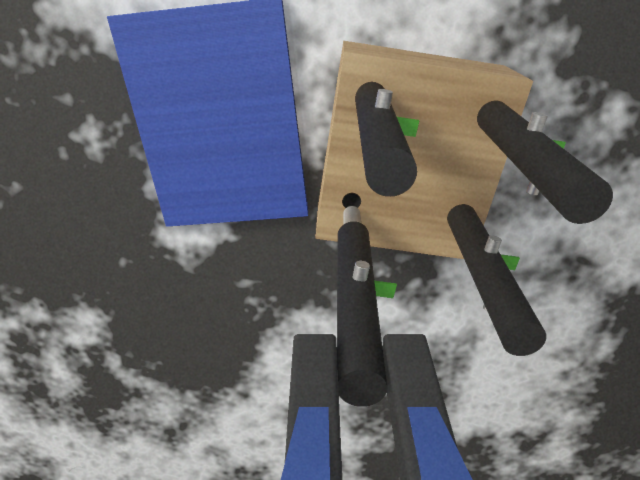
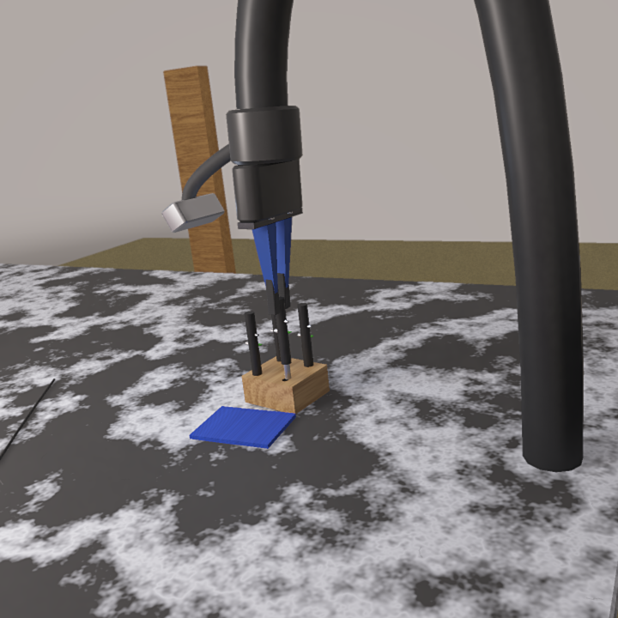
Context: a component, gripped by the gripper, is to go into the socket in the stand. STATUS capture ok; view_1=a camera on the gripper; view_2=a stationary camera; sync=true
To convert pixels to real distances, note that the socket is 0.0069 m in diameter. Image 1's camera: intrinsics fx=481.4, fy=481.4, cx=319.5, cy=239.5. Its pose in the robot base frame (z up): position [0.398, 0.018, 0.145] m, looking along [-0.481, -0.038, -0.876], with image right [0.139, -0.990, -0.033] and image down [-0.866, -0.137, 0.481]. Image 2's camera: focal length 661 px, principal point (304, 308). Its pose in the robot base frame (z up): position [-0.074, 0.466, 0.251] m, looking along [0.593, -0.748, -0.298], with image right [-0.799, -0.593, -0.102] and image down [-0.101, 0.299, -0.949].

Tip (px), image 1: (351, 213)
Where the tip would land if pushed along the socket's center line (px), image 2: (288, 380)
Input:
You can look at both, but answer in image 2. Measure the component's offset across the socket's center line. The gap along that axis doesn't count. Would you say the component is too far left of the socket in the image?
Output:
No
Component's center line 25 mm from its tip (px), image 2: (285, 355)
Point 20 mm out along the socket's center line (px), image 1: (353, 226)
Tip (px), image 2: (288, 378)
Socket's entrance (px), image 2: (285, 379)
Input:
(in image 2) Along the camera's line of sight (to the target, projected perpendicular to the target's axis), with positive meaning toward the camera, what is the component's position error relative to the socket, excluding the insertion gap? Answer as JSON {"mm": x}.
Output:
{"mm": 1.9}
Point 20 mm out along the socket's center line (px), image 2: (282, 361)
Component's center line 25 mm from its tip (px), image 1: (353, 248)
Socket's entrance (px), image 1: (351, 201)
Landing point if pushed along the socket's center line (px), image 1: (351, 210)
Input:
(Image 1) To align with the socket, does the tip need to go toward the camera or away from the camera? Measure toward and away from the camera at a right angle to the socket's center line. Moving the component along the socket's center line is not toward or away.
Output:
Toward
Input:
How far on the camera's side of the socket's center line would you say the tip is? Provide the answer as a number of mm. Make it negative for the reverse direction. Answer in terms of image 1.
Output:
-3.8
